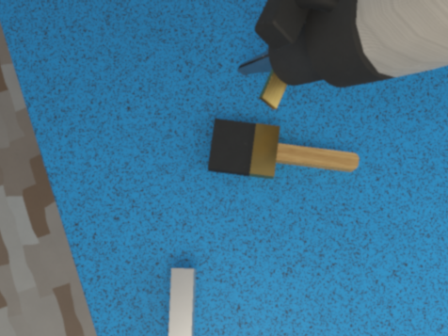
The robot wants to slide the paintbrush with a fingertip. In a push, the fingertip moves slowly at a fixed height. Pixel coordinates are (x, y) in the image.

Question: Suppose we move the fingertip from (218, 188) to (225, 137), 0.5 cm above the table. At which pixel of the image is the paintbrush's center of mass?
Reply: (268, 152)

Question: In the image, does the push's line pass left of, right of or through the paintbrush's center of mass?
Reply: Left of it

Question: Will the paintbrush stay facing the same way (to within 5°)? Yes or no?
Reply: No
